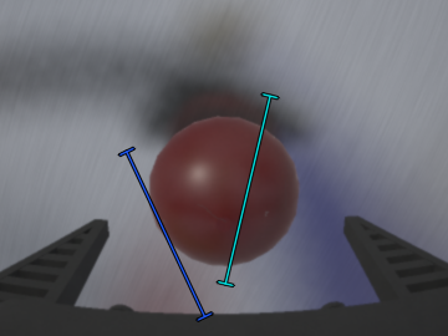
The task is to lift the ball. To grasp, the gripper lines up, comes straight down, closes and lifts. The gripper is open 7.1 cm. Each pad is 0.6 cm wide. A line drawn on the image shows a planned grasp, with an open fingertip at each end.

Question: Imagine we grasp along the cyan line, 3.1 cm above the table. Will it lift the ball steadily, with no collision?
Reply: Yes
